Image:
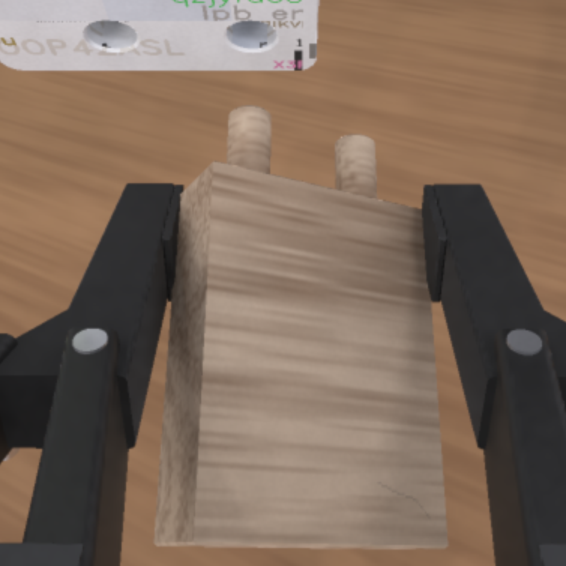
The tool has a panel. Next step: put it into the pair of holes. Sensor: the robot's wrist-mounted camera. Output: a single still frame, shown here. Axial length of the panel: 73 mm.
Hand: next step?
Turn the panel 28° anticlockwise, as seen from its back end. Move the panel 22.2 mm to the left and 25.1 mm nearer to the camera. Then push it straight in.

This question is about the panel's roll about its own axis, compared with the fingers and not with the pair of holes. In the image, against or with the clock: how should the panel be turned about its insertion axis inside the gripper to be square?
against the clock

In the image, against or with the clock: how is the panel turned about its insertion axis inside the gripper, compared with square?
with the clock

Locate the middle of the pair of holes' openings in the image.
(181, 37)

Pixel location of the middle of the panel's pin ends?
(304, 128)

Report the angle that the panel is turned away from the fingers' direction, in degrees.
35°

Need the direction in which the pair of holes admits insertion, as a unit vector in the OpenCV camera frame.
[0.00, -0.91, 0.42]

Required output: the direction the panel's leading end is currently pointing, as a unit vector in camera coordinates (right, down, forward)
[0.01, -0.90, 0.43]

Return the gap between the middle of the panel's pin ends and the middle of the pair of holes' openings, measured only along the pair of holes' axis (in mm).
2.9 mm

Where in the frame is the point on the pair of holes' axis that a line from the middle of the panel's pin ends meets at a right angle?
(180, 51)
